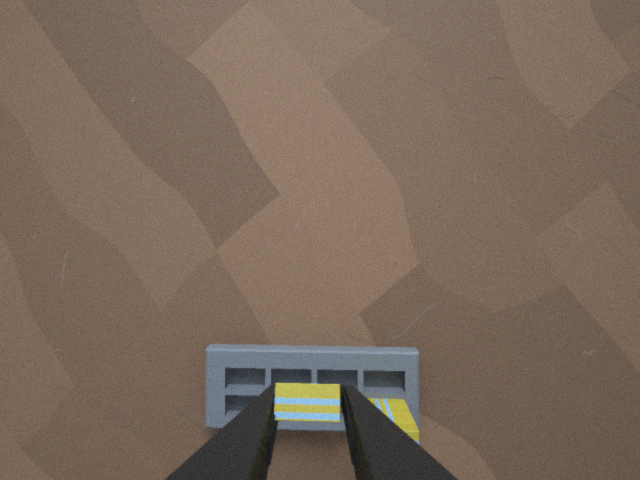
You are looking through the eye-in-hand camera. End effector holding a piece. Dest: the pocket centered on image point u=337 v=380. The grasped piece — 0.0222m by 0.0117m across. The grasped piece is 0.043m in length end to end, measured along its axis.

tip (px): [316, 397]
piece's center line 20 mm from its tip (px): [312, 399]
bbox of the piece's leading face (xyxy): [291, 383, 341, 413]
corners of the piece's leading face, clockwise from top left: [292, 383], [341, 384], [341, 413], [291, 411]
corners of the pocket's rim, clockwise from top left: [316, 369], [357, 370], [357, 392], [316, 391]
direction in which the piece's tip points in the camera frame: [0.09, 0.35, 0.93]
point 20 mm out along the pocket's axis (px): [338, 395]
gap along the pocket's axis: 46.2 mm
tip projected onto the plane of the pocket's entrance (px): [319, 363]

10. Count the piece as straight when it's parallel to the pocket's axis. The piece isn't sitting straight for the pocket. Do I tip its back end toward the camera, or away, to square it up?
Away

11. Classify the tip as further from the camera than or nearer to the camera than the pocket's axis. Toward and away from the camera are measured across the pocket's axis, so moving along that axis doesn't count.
nearer

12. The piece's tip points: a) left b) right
b
